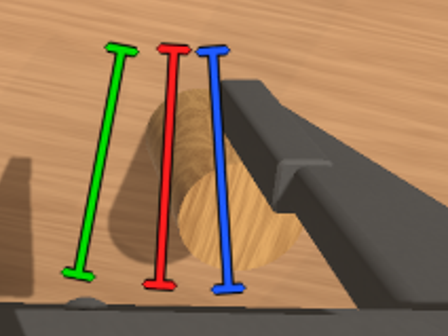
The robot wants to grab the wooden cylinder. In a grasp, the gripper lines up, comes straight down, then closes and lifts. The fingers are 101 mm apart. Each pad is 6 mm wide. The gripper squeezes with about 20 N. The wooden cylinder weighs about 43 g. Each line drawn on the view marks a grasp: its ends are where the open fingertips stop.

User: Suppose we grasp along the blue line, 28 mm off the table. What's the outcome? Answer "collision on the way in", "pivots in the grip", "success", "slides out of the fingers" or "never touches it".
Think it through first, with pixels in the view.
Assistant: Open fingertips: (212, 51) and (228, 288)
Way in: clear.
The fingers overlap it by 23 mm from their tips.
Width at the pads: 41 mm
Once gripped, the pads press on it head-on.
Weight: about 43 g
Center of mass: (216, 172), 1 mm horizontally from the middle of where it's gripped
The pads can hold that.
Answer: success
